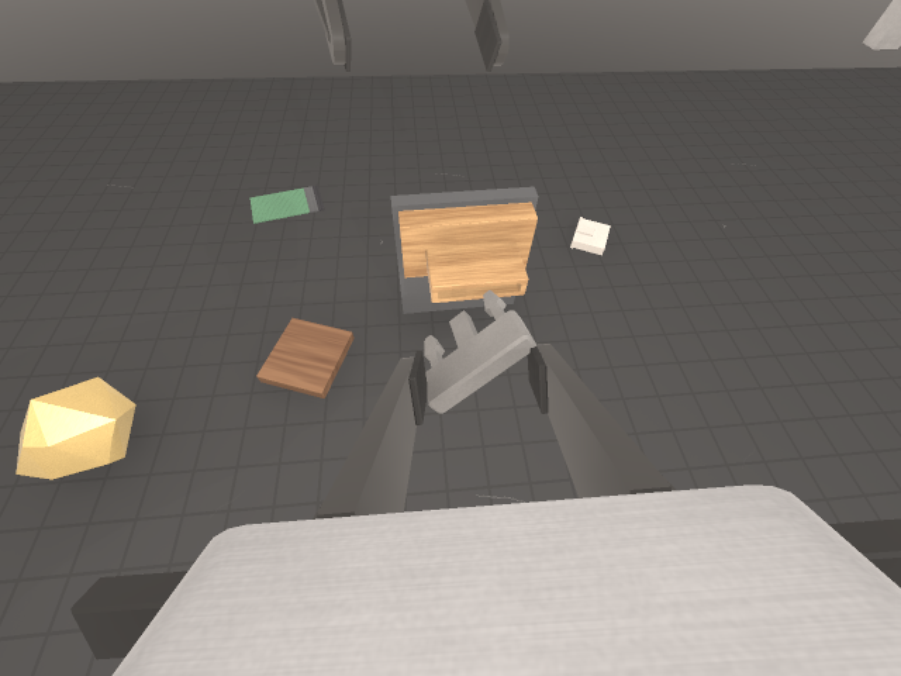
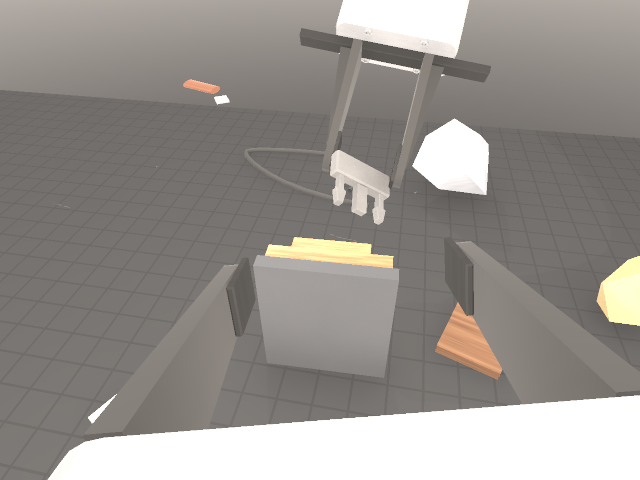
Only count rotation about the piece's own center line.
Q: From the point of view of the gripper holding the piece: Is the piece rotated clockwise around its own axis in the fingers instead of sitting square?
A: No

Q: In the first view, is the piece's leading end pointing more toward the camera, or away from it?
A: Away

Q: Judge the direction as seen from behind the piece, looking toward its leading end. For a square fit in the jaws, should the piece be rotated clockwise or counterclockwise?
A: Clockwise

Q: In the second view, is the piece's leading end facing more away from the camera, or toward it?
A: Toward

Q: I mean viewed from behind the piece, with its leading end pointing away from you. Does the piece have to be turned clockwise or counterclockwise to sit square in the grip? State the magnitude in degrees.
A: Clockwise, 31 degrees
